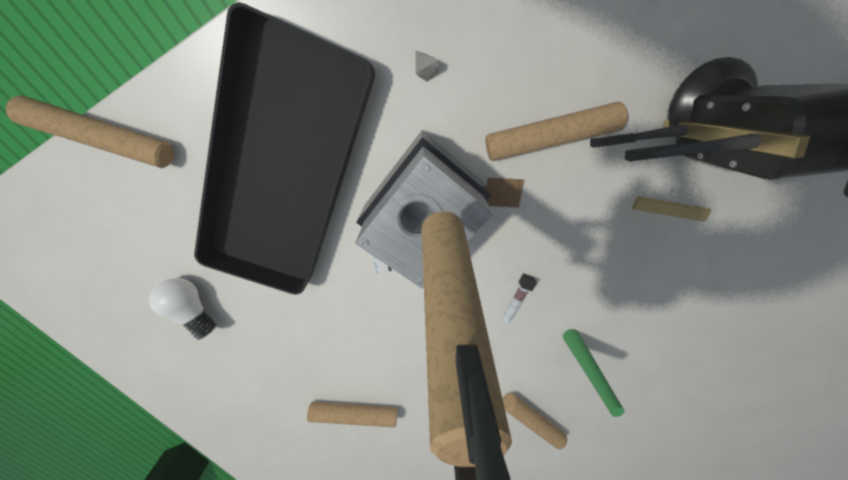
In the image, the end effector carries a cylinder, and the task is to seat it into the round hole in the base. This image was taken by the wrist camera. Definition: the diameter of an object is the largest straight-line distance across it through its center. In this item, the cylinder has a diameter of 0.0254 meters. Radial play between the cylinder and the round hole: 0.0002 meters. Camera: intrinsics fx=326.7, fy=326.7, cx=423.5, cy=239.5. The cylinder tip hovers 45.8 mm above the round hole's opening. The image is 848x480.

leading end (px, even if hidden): x=442, y=227
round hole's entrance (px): x=417, y=219
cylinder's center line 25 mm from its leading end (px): x=445, y=253
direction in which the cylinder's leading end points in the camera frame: [-0.03, -0.59, 0.80]
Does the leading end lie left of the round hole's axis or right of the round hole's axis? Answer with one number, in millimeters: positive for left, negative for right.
-16.6
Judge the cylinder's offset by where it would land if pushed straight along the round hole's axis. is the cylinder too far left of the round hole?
no
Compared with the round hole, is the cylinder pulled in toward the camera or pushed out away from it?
Pulled in
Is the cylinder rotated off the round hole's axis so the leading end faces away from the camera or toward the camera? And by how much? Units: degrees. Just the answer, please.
toward, 12°
